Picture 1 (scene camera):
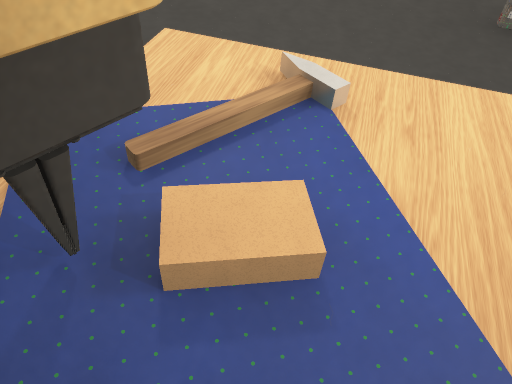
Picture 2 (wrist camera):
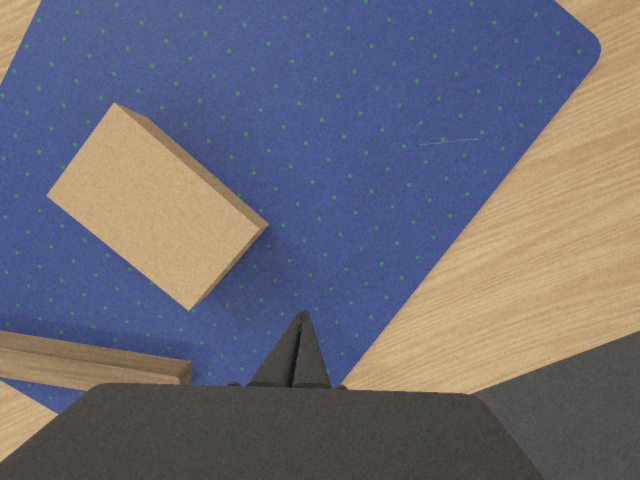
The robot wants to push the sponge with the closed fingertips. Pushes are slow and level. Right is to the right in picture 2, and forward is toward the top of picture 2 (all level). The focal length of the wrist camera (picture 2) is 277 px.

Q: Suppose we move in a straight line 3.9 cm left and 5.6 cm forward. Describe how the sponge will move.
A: It slides, and turns counterclockwise by about 10° (seen from above).

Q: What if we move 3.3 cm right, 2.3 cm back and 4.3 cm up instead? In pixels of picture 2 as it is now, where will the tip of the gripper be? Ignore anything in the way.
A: [369, 410]
